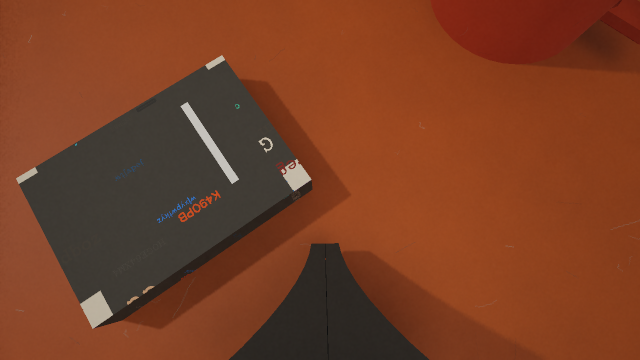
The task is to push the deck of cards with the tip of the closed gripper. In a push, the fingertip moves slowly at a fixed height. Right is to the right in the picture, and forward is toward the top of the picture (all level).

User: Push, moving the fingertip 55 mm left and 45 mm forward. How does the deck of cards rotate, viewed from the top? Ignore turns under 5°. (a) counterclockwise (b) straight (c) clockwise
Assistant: a

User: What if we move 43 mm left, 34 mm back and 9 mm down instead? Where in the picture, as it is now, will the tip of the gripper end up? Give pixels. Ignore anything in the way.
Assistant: (217, 336)

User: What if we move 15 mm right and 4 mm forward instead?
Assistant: (362, 237)
